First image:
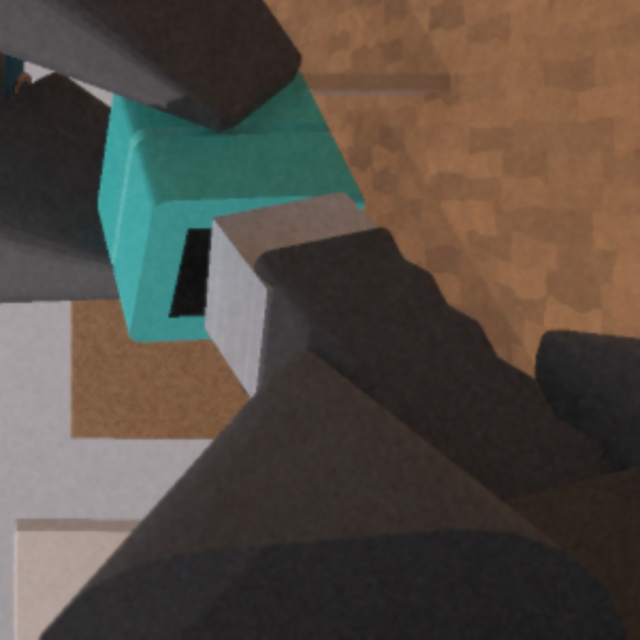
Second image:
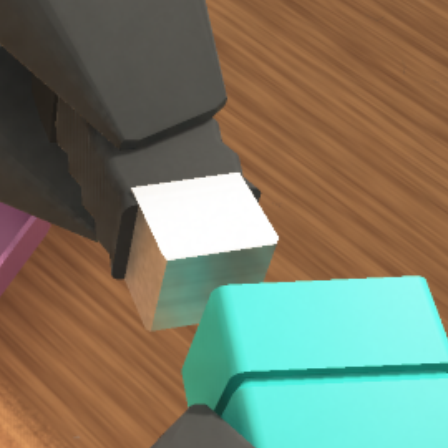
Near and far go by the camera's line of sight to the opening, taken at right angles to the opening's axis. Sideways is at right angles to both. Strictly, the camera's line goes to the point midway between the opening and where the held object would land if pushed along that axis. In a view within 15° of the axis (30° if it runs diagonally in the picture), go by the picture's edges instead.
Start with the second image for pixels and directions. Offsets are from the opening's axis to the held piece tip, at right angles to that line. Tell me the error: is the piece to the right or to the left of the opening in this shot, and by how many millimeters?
To the left, 8.2 millimeters

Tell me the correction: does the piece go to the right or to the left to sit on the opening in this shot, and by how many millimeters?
To the right, 8.2 millimeters

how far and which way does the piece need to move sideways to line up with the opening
8.2 mm right

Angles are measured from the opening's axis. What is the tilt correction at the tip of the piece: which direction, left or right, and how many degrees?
Left, 12°

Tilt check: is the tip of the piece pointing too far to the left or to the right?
right

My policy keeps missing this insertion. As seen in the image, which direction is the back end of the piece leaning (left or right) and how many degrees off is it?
Left, 12 degrees

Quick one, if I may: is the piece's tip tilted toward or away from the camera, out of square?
Toward

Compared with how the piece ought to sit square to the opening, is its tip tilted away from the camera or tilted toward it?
Toward it
